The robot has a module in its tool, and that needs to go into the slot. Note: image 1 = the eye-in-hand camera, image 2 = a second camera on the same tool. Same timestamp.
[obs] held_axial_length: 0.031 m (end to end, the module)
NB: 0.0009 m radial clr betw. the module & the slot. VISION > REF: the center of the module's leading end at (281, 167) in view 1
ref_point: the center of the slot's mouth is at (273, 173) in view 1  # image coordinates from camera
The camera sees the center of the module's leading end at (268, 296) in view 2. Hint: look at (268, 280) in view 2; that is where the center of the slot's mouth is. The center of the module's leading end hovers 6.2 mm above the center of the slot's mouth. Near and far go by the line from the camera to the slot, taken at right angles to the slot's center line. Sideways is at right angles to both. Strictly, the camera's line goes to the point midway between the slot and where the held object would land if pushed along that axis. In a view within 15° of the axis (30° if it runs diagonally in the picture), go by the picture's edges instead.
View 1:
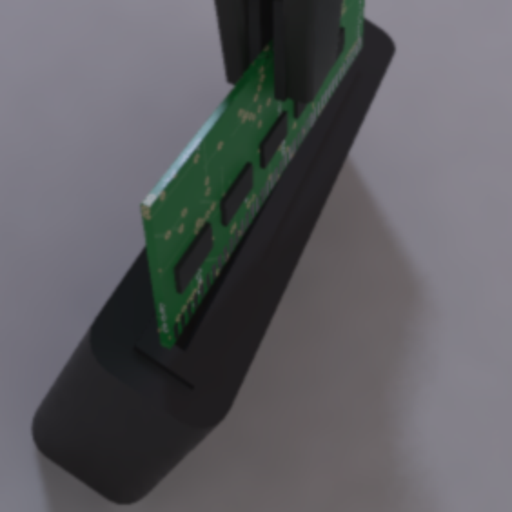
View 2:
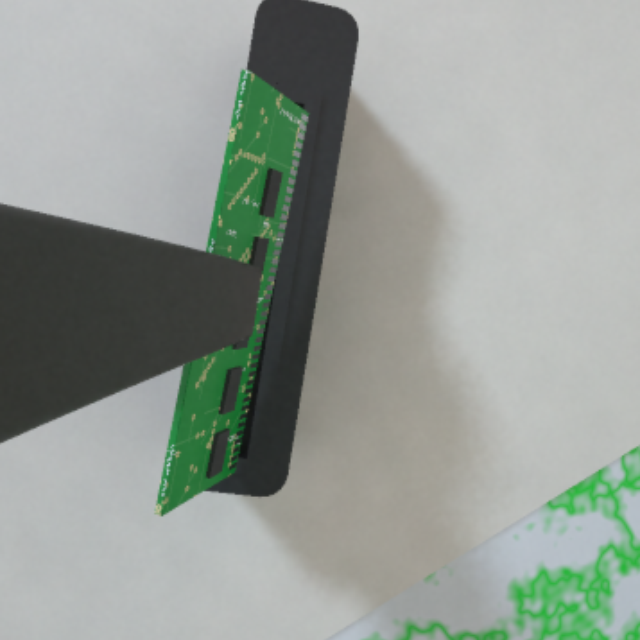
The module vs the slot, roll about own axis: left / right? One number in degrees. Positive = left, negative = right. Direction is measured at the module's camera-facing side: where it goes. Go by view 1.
+3

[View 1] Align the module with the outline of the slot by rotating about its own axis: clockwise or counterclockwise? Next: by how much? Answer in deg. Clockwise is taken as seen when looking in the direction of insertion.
3 degrees counterclockwise

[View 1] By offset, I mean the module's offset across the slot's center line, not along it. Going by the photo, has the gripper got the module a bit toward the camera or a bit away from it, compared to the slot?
A bit toward the camera, 3.7 mm.

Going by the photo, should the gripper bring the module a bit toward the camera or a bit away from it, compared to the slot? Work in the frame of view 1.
A bit away from the camera, 3.7 mm.

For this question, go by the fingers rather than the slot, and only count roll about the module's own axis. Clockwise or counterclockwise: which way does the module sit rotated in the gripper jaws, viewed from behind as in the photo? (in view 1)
Clockwise
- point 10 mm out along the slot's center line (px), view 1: (296, 143)
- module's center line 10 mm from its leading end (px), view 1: (281, 128)
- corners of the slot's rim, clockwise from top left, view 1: (330, 58), (342, 66), (186, 350), (168, 338)
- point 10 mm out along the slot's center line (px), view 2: (271, 280)
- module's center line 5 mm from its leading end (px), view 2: (259, 297)
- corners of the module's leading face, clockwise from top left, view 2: (300, 121), (307, 122), (236, 464), (230, 461)
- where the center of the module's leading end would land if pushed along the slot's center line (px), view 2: (266, 296)
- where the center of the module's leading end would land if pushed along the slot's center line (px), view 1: (267, 186)
